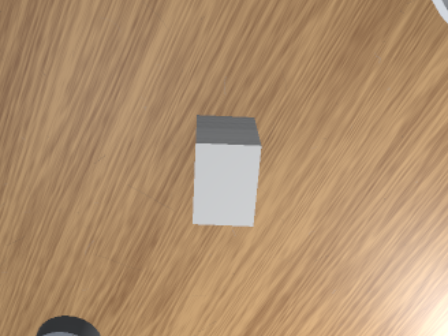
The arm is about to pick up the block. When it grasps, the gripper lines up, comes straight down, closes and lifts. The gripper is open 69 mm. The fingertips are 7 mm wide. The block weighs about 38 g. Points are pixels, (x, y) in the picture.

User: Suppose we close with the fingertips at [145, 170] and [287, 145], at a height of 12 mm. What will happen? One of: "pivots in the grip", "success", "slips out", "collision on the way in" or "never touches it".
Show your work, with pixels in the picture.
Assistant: Way in: clear.
The fingers overlap it by 26 mm from their tips.
Width at the pads: 29 mm
Once gripped, the pads press on it about 10° from head-on.
Weight: about 38 g
Center of mass: [224, 169], 4 mm horizontally from the middle of where it's gripped
The pads can hold that.
Answer: success
